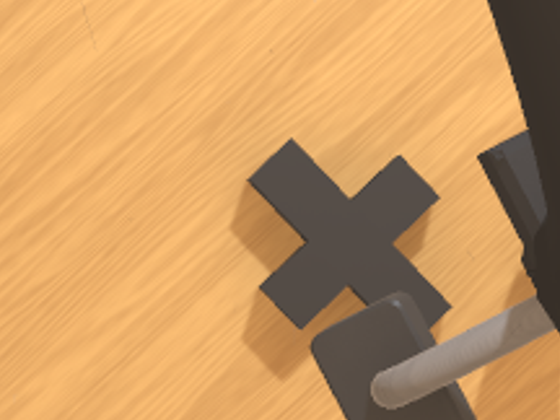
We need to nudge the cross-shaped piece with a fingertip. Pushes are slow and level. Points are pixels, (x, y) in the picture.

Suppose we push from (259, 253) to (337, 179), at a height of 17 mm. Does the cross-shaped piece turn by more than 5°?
Yes
